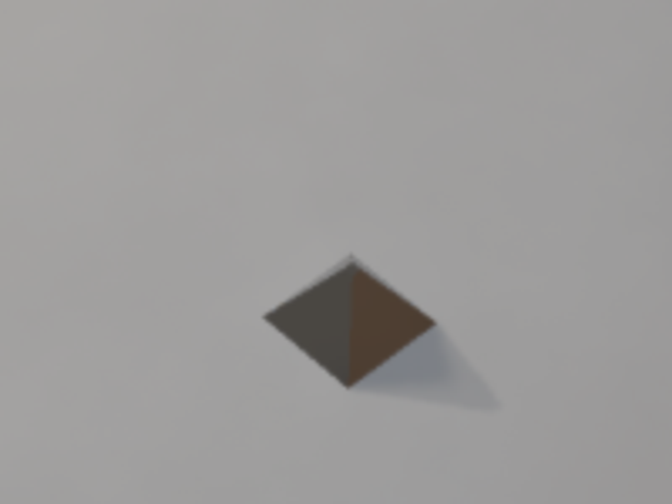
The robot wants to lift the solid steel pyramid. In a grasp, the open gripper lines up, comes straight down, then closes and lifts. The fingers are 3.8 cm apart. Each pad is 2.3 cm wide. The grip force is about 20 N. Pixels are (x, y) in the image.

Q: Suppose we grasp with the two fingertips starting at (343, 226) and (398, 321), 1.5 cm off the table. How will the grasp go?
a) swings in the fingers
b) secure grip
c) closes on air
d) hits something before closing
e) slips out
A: e
